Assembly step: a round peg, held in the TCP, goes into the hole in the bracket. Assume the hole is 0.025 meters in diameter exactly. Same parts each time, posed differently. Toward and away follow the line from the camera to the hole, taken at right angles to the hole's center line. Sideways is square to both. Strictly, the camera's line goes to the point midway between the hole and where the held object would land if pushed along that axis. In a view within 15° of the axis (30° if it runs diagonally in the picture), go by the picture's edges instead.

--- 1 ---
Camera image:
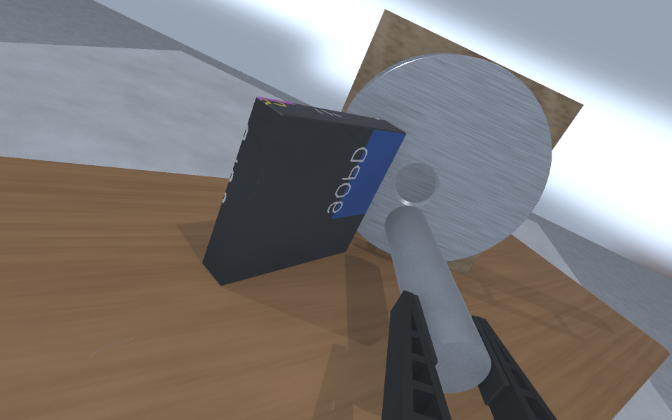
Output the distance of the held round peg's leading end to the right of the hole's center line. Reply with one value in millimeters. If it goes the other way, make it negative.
-11
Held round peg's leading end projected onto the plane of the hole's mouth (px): (402, 207)
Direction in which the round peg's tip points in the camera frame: [0.00, -0.44, 0.90]
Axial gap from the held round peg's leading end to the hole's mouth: 25 mm

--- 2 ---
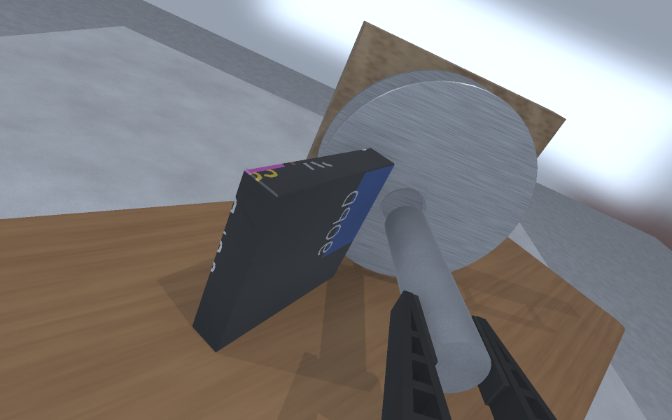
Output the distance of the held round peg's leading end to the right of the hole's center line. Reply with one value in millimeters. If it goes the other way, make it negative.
-1
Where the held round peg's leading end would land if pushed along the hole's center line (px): (401, 212)
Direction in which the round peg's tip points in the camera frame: [0.00, -0.44, 0.90]
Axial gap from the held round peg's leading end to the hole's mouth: 13 mm

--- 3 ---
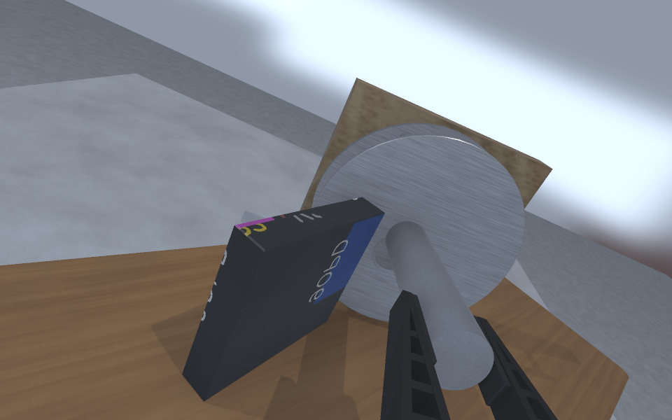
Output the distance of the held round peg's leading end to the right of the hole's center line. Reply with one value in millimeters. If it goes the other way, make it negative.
9
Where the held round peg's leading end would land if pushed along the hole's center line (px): (404, 235)
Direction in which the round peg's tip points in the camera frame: [0.00, -0.32, 0.95]
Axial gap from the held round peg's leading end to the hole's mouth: 6 mm

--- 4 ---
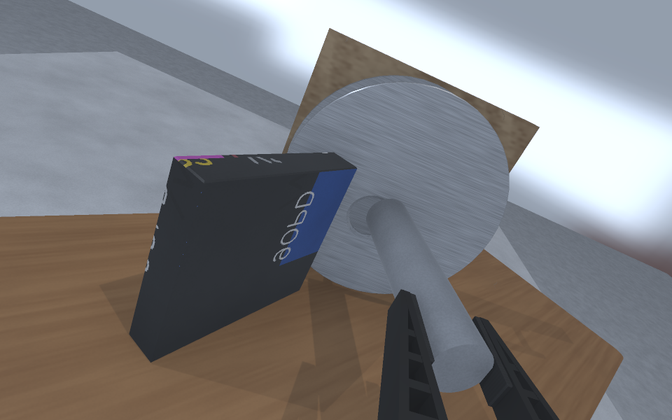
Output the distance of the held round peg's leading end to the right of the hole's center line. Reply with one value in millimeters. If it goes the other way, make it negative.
9
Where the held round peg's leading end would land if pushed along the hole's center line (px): (386, 215)
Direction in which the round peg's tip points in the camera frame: [-0.12, -0.48, 0.87]
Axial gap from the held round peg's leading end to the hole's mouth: 2 mm

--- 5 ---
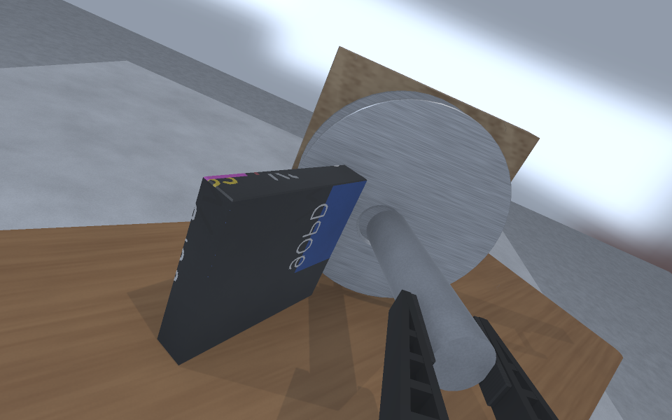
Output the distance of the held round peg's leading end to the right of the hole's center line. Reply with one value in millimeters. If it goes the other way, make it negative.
4
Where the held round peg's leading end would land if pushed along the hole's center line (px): (384, 221)
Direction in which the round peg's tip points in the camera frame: [-0.12, -0.40, 0.91]
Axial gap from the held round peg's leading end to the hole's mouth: 10 mm

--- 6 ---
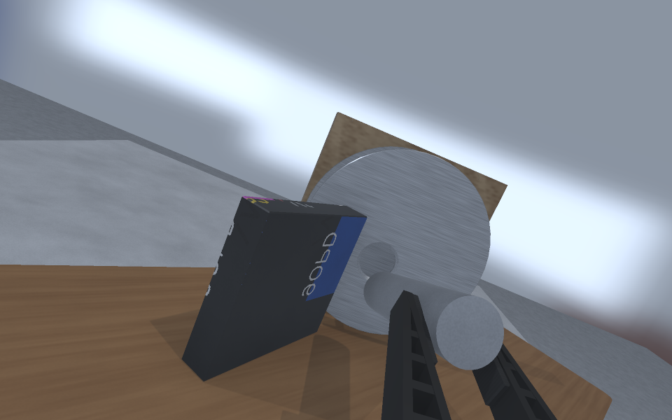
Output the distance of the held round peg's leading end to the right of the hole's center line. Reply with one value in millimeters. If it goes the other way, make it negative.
-5
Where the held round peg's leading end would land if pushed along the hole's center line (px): (374, 271)
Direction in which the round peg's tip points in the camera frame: [-0.16, 0.08, 0.98]
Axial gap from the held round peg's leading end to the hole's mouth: 32 mm

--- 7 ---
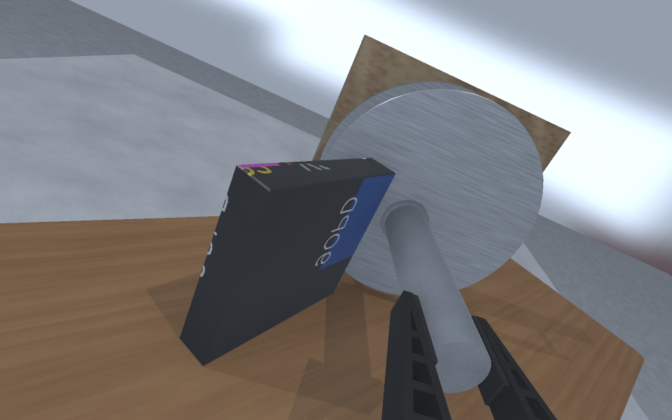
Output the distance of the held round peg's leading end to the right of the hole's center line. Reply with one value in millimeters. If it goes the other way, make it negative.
0
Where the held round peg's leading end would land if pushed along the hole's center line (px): (404, 222)
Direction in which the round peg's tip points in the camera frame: [0.00, -0.44, 0.90]
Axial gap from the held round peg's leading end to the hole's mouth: 3 mm

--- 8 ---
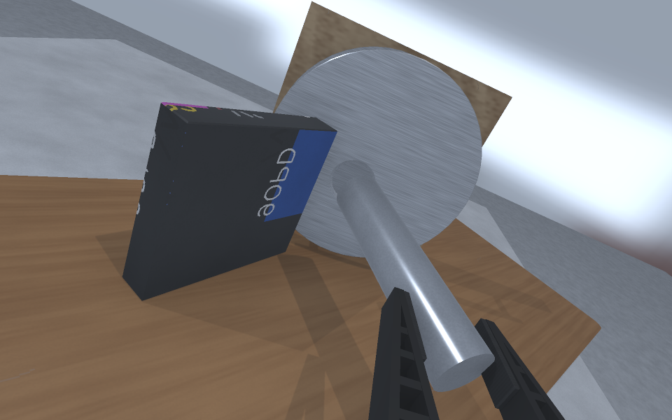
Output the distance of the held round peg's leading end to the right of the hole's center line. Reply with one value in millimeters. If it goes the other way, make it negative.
2
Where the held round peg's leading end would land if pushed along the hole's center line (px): (355, 174)
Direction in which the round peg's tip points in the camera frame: [-0.32, -0.64, 0.70]
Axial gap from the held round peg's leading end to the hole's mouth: 30 mm
